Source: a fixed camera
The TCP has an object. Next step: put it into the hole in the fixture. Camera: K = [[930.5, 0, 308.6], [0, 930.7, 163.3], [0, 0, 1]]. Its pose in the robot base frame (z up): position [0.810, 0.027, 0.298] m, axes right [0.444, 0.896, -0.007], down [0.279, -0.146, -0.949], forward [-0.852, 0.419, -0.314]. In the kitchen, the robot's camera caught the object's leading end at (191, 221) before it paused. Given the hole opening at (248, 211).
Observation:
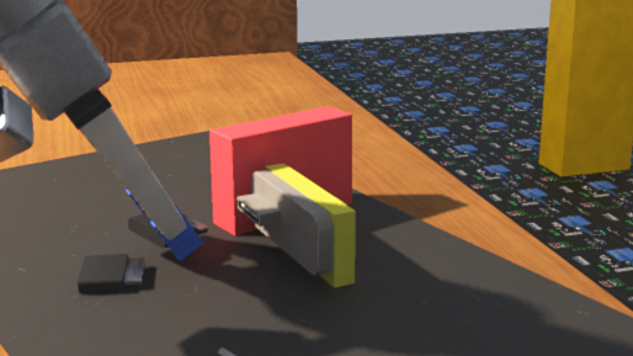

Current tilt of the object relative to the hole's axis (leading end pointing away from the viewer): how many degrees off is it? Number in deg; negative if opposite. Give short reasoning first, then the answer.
If it were straight, the object would be seen about 73° from end-on
It's seen about 52° from end-on
Its rear end leans 73 - 52 = 21° toward the viewer, so its leading end points away from the viewer
Answer: 21

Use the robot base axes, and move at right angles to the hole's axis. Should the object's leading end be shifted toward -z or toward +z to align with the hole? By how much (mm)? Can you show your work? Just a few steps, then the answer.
Move toward the bottom of the picture ≈ 0.0 mm, along [0.39, 0.00, -0.92]
Move away from the viewer ≈ -33.7 mm, along [-0.92, 0.00, -0.39]
z: 0.0 × -0.92 + -33.7 × -0.39 = 13.1 mm
Answer: +z, 13.1 mm

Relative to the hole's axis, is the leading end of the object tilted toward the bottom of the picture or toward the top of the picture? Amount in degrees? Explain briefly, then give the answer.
Leading end at (191, 221)
30 mm back along its center line: (156, 230)
If it were straight, that would be at (148, 229)
The difference has a component of 2.2 px toward the bottom of the picture
At about 1.52 px/mm, that's 2.2 / 1.52 = 1.4 mm
Its rear end leans asin(1.4 / 30) = 3° that way, so its leading end points toward the top of the picture
Answer: up, 3°

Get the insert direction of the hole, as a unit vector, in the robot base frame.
[0.00, 1.00, 0.00]

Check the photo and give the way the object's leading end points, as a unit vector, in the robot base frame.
[-0.35, 0.93, -0.10]

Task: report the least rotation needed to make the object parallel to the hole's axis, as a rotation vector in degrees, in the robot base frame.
[6, 0, -21]
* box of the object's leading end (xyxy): [175, 211, 207, 232]
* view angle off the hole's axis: 69°
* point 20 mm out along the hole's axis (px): (219, 216)
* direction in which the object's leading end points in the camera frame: [0.68, -0.14, 0.72]
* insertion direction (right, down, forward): [0.90, -0.15, 0.42]
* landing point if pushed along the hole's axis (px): (231, 214)
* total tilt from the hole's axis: 21°
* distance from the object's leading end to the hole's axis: 33.7 mm
